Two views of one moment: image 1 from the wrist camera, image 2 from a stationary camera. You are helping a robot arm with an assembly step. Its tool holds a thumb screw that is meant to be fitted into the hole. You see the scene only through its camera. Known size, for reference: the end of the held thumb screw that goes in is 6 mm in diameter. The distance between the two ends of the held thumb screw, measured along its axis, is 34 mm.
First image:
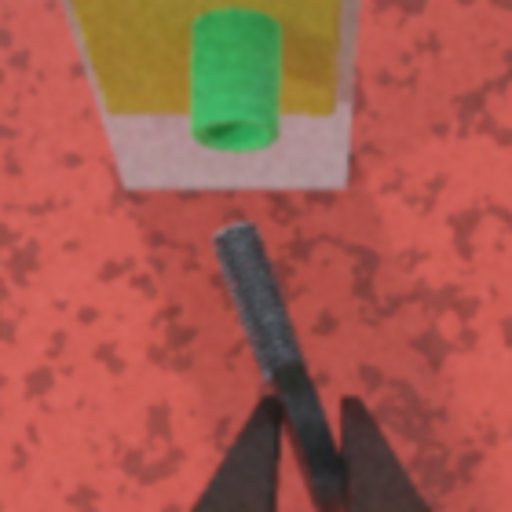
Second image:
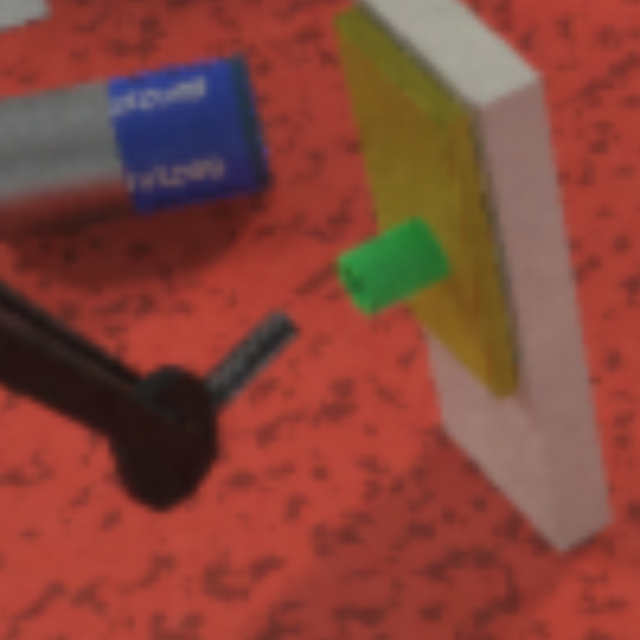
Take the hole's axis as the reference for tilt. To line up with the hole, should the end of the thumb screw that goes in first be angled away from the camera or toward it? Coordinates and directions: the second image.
toward

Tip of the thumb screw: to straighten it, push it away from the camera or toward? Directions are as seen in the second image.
Toward

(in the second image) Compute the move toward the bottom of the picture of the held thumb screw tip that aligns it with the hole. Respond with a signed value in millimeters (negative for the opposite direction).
+0.1

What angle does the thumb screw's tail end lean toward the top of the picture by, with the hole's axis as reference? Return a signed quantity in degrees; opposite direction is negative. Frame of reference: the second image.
-15

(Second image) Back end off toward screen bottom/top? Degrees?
Toward screen bottom, 15°

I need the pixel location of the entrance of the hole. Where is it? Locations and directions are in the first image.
x=235, y=136

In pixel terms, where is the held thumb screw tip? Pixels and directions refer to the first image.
x=234, y=232

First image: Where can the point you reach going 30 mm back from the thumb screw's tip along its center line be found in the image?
x=323, y=476

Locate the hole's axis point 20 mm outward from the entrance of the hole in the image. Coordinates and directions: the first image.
x=233, y=302

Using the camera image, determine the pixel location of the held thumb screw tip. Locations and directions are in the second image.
x=285, y=323

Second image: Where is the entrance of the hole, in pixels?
x=353, y=287

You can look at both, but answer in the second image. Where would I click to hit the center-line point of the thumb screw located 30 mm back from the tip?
x=147, y=458

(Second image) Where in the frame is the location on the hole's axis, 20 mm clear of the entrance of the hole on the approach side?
x=235, y=350

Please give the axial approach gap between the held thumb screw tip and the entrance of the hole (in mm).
11.7 mm

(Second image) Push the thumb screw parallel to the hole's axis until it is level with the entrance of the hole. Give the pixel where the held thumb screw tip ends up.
x=353, y=286

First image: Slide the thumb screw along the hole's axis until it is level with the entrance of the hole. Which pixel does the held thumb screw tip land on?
x=235, y=136
